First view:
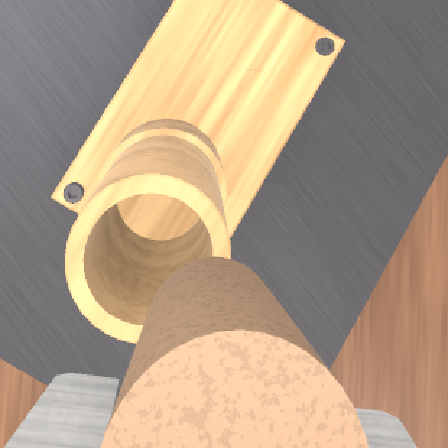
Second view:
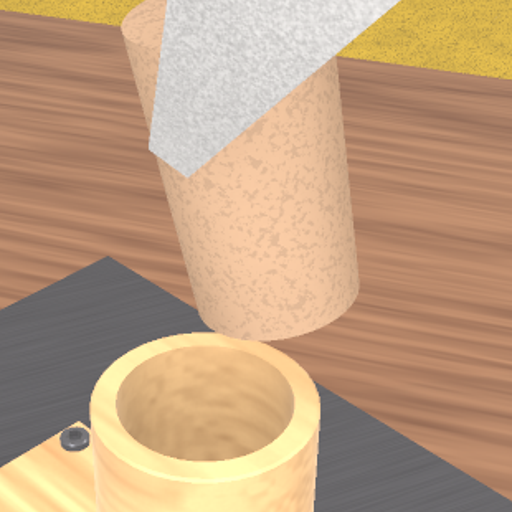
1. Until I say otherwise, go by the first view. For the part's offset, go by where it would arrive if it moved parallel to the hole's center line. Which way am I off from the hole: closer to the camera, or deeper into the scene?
Deeper into the scene.

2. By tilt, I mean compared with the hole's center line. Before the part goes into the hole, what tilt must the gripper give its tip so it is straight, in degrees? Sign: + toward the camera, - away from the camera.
+11°

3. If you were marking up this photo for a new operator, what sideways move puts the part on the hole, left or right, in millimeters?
Left, 12.4 mm

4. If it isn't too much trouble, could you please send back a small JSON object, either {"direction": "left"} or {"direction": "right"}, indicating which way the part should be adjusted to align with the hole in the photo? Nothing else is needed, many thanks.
{"direction": "left"}

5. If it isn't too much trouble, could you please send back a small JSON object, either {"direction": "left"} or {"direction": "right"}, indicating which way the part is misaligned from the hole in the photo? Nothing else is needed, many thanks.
{"direction": "right"}
